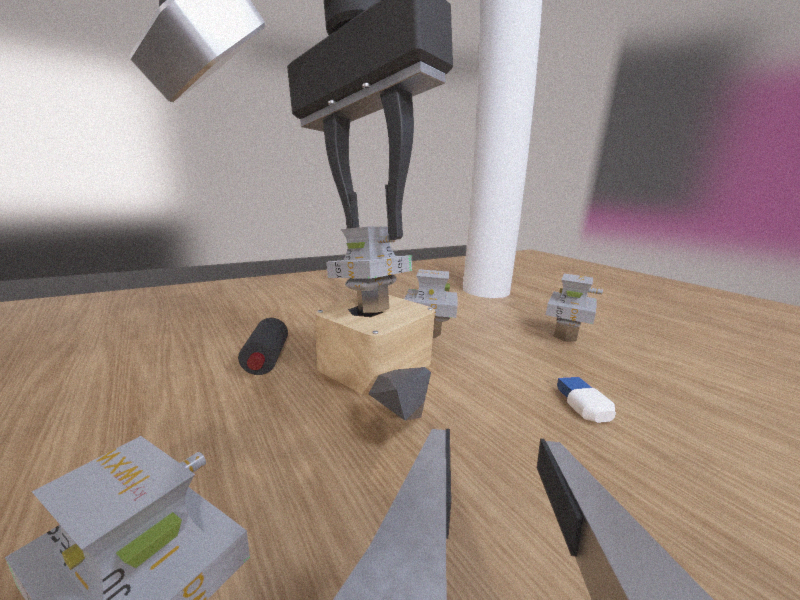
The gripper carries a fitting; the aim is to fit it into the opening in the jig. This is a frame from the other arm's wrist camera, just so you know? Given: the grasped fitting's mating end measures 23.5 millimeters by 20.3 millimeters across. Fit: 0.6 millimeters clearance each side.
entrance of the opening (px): (365, 310)
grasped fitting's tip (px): (373, 309)
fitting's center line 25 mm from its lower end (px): (371, 276)
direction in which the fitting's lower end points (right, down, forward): [0.06, 0.98, 0.16]
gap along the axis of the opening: 2.2 mm
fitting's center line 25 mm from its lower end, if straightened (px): (374, 276)
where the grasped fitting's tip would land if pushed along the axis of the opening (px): (373, 312)
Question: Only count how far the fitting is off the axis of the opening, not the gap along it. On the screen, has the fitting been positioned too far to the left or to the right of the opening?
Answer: It has been positioned too far to the right.
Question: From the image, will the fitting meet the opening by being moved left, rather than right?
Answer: Yes
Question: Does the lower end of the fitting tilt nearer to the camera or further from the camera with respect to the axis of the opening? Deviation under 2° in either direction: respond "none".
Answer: nearer
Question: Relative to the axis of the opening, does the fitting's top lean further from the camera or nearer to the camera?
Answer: further
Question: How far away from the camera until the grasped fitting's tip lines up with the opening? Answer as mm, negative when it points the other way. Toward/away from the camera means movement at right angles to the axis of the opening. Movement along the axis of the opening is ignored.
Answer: 3.2
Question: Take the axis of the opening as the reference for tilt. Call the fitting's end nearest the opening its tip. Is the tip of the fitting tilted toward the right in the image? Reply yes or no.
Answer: yes
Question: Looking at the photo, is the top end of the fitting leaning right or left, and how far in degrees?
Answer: Left, 6°
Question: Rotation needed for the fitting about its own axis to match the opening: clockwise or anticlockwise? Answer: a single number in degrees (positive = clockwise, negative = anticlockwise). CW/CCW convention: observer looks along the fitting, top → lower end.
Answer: 2
